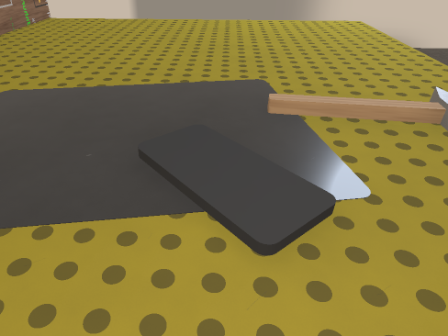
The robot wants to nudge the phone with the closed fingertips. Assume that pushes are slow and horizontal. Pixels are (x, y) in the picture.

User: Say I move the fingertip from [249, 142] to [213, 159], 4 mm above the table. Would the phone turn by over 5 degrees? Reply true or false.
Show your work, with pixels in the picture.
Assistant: In the picture, it goes mostly left.
The center of mass is at [224, 173].
The push's line passes above the center of mass.
Pushing left, above the center of mass, turns it counterclockwise.
Answer: true
